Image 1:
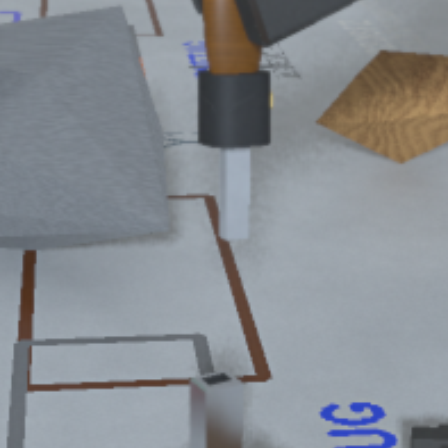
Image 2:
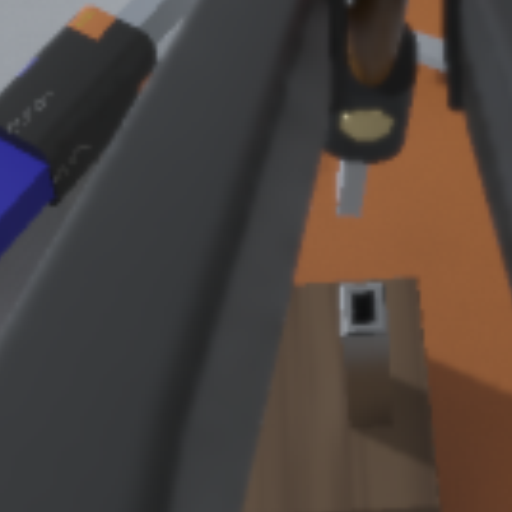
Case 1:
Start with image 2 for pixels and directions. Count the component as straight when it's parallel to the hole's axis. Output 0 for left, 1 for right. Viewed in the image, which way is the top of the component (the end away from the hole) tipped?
1

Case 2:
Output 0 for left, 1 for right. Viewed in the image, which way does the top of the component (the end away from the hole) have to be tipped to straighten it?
0

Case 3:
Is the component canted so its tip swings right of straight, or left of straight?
Left

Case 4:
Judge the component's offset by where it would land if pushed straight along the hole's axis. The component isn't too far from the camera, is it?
No, it isn't.

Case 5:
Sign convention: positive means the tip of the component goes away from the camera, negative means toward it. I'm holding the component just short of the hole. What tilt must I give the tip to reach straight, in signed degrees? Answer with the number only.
-3.0

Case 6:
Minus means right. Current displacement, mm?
1.0 mm

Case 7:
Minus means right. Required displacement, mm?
-1.0 mm
